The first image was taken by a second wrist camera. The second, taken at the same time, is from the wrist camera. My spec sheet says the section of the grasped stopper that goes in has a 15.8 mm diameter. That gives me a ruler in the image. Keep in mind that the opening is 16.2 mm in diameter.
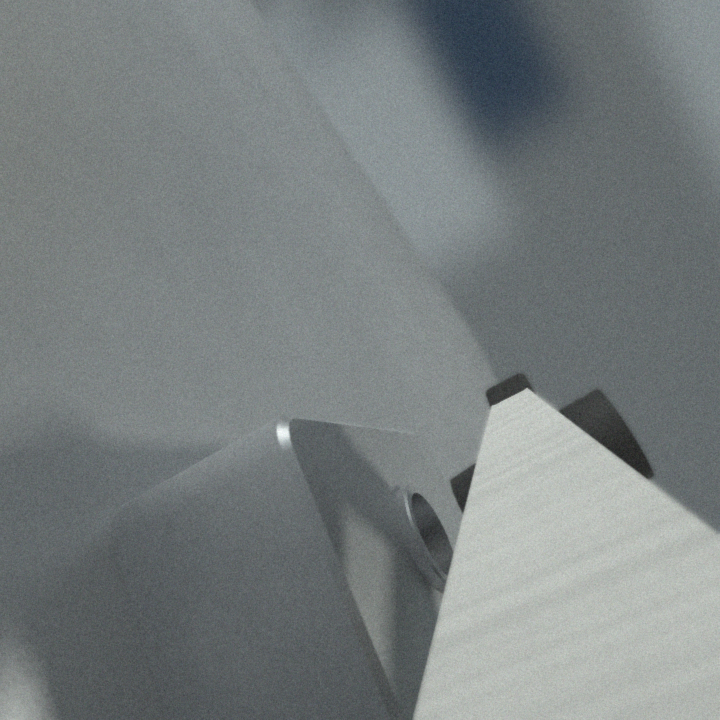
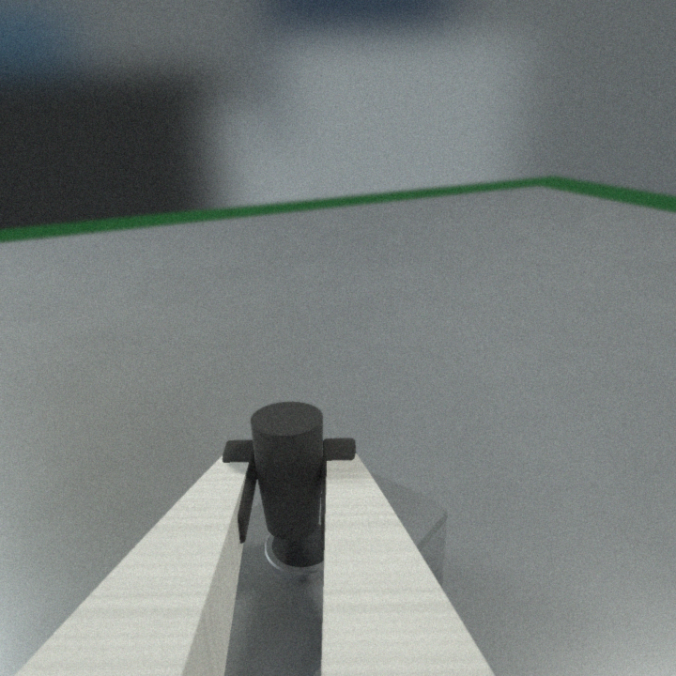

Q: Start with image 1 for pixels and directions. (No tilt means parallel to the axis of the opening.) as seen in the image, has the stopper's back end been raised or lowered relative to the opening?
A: it's been raised.

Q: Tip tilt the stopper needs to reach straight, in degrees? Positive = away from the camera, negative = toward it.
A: +3°

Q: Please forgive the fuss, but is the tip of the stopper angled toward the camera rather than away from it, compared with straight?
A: Yes

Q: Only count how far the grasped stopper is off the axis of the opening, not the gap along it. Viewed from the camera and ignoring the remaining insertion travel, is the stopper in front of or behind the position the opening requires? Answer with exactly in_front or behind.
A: in_front

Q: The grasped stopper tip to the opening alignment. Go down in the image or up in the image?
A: Down

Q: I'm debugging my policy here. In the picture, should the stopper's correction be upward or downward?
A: Downward
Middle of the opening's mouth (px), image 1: (434, 533)
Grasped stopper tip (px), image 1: (469, 512)
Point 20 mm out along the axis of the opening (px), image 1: (534, 487)
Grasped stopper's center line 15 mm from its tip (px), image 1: (546, 472)
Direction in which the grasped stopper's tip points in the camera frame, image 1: [-0.84, 0.50, 0.20]
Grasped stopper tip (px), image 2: (292, 522)
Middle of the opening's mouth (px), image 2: (303, 543)
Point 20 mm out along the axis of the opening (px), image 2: (300, 480)
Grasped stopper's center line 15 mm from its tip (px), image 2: (289, 471)
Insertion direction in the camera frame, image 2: [0.02, 0.91, 0.41]
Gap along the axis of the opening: 8.1 mm
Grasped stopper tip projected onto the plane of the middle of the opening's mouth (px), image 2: (294, 547)
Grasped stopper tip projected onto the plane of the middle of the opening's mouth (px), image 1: (428, 531)
